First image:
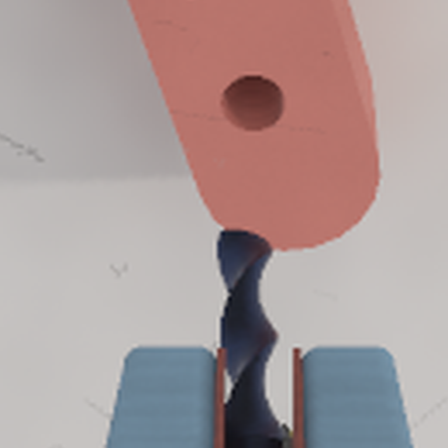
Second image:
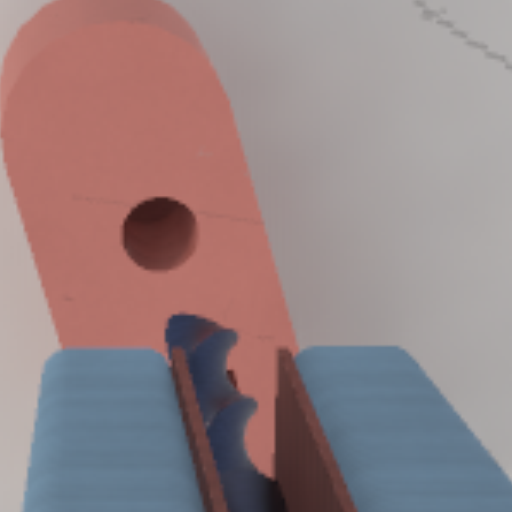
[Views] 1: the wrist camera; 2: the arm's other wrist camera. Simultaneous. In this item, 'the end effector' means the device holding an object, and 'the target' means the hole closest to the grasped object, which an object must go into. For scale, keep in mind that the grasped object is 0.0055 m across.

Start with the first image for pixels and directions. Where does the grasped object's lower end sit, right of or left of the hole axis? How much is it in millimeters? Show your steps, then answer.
Leading end at (244,241), hole at (253,103)
Gap along the axis ≈ 25.6 mm
Pushed straight in, it lands at (246,106)
Its miss has a component of 6.9 px left
Scale that way ≈ 9.3 px/mm
Offset = 6.9 / 9.3 = 0.7 mm
Answer: left, 0.7 mm
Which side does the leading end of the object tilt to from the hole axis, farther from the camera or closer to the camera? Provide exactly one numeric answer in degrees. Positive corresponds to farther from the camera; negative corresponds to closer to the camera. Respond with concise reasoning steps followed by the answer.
If it were straight, the object would be seen about 34° from end-on
It's seen about 35° from end-on
Its rear end leans 35 - 34 = 1° farther from the camera, so its leading end points closer to the camera
Answer: -1
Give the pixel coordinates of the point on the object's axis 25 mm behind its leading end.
(252,404)
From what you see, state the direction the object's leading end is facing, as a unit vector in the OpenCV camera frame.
[-0.03, -0.67, 0.74]
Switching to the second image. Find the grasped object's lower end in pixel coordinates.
(200,332)
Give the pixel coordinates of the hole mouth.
(160,234)
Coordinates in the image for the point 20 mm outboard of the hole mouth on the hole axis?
(183,312)
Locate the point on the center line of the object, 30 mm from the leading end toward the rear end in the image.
(237,495)
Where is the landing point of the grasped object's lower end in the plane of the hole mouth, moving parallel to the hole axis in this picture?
(168,230)
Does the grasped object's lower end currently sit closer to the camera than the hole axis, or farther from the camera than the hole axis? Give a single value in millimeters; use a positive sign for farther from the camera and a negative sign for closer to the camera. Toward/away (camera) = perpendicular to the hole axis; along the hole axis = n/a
-0.1
